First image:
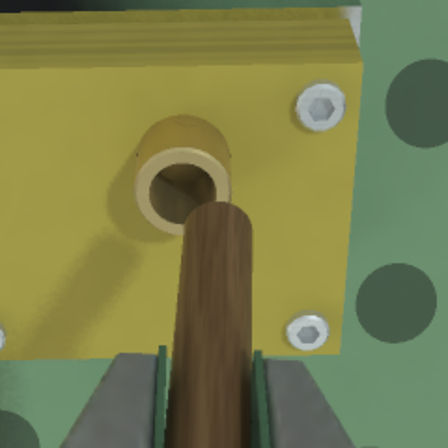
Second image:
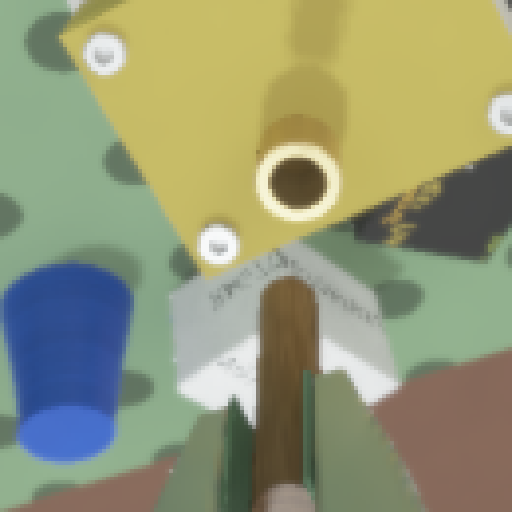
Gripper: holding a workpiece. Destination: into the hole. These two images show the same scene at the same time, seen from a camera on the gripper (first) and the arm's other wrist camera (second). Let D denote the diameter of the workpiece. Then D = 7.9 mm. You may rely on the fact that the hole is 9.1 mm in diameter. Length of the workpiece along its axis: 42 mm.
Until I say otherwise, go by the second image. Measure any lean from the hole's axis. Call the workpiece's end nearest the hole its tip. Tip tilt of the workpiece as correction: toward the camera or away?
As correction, the tip should be tilted 3.3° toward the camera.
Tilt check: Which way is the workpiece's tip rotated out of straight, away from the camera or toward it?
The tip is rotated 3.3° away from the camera.
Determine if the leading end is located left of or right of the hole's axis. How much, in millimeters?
0.9 mm left
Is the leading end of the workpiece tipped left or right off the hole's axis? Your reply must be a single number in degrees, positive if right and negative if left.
-1.2
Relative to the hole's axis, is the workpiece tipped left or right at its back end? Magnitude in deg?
1.2° right
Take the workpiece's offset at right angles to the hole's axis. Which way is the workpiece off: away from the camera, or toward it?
away
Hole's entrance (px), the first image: (182, 194)
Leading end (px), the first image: (218, 231)
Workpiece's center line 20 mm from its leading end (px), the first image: (212, 338)
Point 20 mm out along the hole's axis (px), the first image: (181, 274)
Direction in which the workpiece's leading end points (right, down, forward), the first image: [0.04, -0.66, 0.75]
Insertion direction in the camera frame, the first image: [-0.01, -0.63, 0.77]
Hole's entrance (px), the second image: (297, 183)
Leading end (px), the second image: (288, 302)
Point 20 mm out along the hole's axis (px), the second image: (296, 251)
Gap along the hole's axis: 20.7 mm
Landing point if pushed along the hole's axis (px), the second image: (290, 227)
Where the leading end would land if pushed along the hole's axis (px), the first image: (215, 151)
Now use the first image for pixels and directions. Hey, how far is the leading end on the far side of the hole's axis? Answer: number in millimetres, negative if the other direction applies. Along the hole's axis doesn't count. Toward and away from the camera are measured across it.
-6.1
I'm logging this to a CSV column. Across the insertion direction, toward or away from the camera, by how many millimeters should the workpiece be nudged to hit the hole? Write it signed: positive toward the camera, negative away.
-6.1
